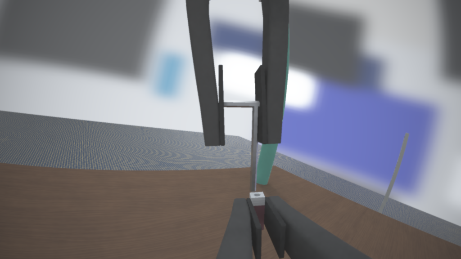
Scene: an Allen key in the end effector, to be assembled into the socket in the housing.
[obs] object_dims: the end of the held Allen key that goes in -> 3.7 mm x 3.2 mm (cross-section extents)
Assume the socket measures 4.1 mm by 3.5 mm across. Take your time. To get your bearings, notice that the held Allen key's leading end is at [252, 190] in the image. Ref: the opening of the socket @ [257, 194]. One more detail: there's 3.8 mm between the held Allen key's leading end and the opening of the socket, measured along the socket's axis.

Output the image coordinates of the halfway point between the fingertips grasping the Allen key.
[242, 143]

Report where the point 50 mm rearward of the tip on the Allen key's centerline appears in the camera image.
[255, 102]

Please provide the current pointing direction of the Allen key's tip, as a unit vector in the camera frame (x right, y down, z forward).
[-0.02, 0.99, 0.12]

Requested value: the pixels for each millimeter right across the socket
1.7

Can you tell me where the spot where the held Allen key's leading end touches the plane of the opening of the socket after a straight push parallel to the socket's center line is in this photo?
[252, 196]

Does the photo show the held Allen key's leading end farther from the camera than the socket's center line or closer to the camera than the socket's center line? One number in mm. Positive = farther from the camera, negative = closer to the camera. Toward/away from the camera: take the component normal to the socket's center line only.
-2.6

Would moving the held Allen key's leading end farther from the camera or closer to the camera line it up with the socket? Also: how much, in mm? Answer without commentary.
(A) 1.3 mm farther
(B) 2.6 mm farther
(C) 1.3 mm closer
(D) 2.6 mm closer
B

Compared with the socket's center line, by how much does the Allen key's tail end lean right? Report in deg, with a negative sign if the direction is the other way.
2

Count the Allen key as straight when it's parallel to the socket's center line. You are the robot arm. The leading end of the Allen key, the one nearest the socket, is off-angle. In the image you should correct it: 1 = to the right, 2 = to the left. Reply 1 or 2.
1

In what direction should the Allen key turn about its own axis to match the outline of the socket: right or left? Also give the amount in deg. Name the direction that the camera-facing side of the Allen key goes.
Can't tell exactly from this view: probably between 40° left and 32° right. I'd look again from closer, or from another side.

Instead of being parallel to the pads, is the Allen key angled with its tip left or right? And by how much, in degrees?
Left, 2°

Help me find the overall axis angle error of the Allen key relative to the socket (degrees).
2°
